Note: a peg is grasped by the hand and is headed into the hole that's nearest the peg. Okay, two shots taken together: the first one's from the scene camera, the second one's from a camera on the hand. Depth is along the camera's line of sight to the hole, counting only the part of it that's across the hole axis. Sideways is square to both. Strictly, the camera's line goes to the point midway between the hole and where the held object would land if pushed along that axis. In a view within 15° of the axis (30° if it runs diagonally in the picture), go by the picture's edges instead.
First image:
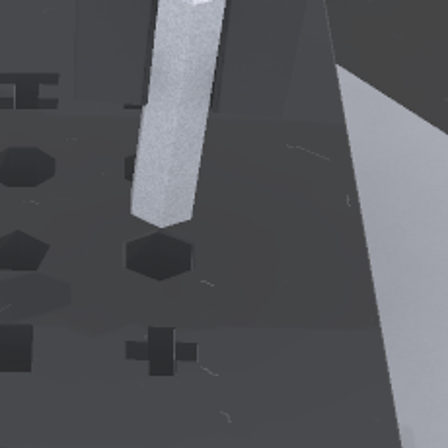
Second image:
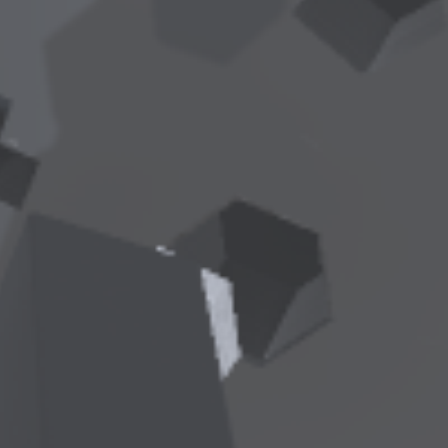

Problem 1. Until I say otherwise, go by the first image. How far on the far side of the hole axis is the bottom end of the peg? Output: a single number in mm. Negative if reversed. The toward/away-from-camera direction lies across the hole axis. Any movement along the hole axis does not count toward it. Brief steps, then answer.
The first image: leading end at (160, 207), hole at (158, 254)
The second image: leading end at (172, 316), hole at (248, 282)
Let g be the gap along the axis, d the offset away from the first image's camera, and s the offset to the right in the first image
s ≈ 0.0 mm
In the first image it looks 6.6 mm out along the axis: 0.77 g + 0.64 d = 6.6
In the second image it looks -3.0 mm across the axis (right is positive): 1.0 d + 0.07 s = -3.0
Solving: g = 11.1 mm, d = -3.0 mm
Answer: -3.0
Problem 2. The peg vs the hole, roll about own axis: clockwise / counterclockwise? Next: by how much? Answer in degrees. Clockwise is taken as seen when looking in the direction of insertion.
1° clockwise
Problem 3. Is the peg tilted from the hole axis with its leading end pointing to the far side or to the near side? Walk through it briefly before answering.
If it were straight, the peg would be seen about 52° from end-on
It's seen about 49° from end-on
Its tail end leans 52 - 49 = 3° to the near side, so its leading end points to the far side
Answer: far side
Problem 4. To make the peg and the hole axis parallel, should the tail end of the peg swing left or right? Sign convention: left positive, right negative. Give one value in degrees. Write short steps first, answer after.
Leading end at (160, 207)
30 mm back along its center line: (184, 41)
If it were straight, that would be at (166, 32)
The difference has a component of 18.5 px right
At about 7.49 px/mm, that's 18.5 / 7.49 = 2.5 mm
Its tail end leans asin(2.5 / 30) = 5° that way, so its leading end points left
Answer: 5
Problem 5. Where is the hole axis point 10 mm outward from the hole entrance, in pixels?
(160, 200)
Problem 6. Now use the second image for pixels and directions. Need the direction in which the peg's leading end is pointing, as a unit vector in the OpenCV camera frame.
[0.36, -0.38, 0.85]
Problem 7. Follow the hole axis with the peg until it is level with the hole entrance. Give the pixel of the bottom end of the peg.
(207, 262)
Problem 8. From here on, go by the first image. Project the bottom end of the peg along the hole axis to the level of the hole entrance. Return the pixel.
(158, 267)
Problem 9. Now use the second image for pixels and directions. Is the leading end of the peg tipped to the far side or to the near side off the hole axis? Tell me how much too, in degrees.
5° to the near side
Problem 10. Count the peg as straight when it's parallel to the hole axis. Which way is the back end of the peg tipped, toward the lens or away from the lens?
Away from the lens
